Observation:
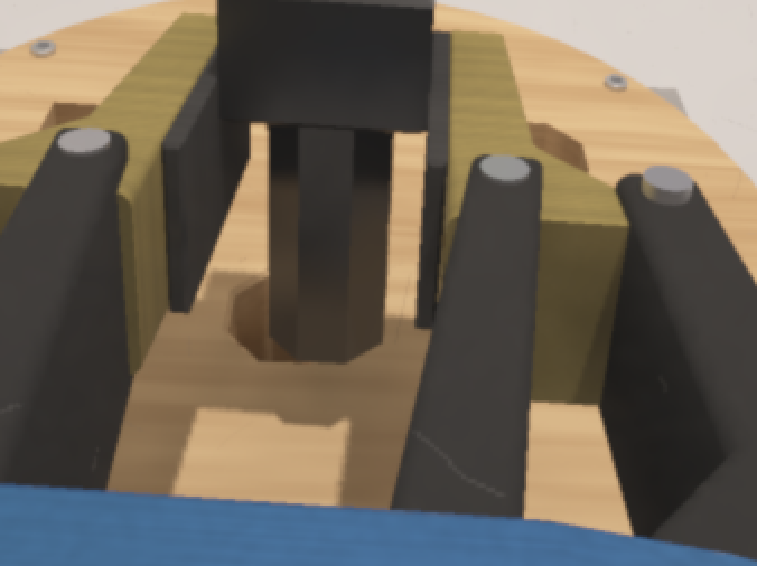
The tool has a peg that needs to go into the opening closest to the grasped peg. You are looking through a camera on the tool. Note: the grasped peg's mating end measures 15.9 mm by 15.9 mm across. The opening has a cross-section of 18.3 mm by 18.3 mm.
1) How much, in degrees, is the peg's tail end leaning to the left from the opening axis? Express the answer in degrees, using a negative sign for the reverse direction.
+0.8
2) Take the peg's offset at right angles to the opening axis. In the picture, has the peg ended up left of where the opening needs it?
No
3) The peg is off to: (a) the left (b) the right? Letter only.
b
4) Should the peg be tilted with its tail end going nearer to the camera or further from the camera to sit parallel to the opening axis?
Nearer
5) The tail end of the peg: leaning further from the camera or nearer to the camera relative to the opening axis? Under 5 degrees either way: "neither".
Further
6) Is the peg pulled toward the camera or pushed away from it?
pulled
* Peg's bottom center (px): [328, 328]
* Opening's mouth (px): [289, 312]
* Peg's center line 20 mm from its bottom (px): [331, 208]
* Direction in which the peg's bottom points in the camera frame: [-0.06, 0.92, 0.38]
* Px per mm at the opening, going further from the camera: 4.8
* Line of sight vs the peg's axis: 50.6 degrees
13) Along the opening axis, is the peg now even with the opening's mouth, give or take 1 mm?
No
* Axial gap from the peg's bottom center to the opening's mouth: 11.1 mm
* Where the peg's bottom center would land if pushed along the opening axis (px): [325, 381]
